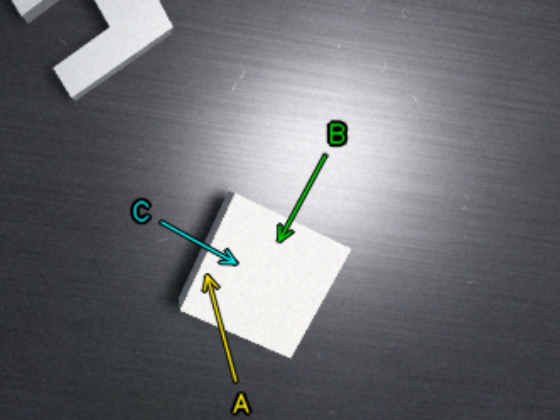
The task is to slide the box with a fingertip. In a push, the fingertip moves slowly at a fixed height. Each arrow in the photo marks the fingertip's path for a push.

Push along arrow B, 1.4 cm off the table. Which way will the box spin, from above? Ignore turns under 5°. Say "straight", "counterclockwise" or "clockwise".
straight
